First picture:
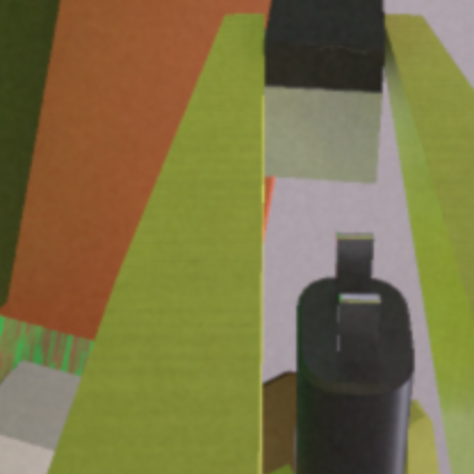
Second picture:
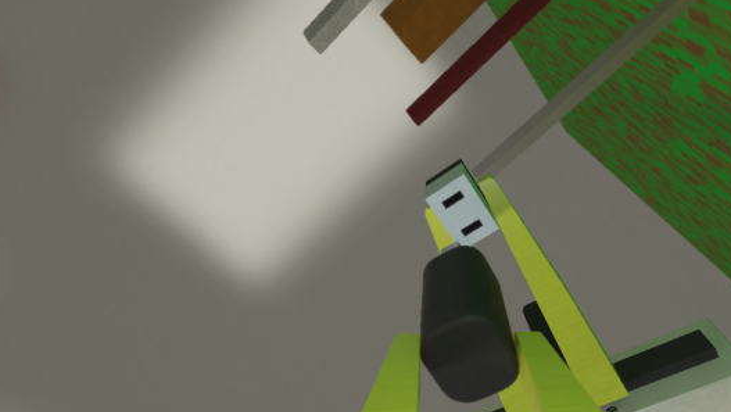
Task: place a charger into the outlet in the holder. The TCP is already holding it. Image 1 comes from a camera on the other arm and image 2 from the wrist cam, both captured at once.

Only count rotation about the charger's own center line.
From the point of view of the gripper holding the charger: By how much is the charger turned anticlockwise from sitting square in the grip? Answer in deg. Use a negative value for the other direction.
29
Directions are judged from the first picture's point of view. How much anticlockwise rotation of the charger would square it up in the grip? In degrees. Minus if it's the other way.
29
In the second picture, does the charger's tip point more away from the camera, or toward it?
away
